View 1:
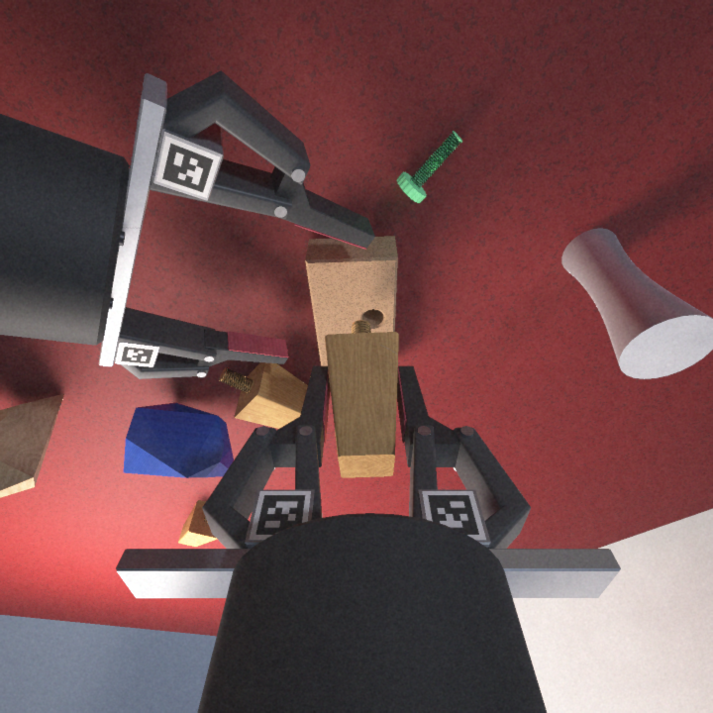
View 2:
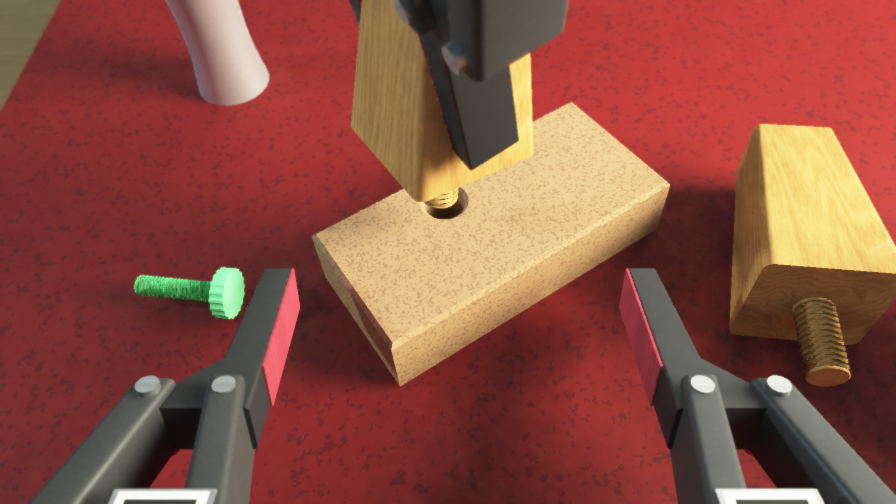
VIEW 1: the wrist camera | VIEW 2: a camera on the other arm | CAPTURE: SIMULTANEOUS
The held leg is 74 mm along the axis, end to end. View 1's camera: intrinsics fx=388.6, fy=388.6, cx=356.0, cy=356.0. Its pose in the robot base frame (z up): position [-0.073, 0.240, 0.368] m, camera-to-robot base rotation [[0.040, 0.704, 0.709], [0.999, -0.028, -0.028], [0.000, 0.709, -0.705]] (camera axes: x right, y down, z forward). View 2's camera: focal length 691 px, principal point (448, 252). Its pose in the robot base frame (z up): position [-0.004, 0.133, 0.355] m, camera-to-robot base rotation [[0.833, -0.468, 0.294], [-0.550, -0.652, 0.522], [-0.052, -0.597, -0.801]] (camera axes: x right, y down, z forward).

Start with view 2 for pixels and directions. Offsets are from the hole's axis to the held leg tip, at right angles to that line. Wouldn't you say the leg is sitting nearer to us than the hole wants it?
Yes

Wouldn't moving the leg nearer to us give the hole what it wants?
No

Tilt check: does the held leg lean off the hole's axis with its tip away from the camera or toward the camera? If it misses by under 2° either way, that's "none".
Toward

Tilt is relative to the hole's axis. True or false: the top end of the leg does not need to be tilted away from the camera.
True

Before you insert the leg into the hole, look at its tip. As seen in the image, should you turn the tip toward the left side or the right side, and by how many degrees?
The right side, 5 degrees

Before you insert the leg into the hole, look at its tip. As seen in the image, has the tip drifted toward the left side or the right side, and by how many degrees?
The left side, 5 degrees

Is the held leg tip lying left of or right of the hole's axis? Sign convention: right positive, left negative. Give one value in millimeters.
-1

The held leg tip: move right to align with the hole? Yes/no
Yes
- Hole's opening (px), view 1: (373, 318)
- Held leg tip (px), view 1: (361, 326)
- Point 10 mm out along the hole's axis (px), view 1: (373, 331)
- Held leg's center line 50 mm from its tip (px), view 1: (364, 412)
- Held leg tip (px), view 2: (439, 196)
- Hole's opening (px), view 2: (444, 201)
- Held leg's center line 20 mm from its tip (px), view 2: (440, 136)
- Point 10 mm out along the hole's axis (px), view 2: (442, 176)
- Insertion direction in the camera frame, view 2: [0.05, 0.60, 0.80]
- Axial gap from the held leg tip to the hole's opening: 11 mm
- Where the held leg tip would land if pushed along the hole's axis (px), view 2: (441, 223)
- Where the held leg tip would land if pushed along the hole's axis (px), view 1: (360, 311)
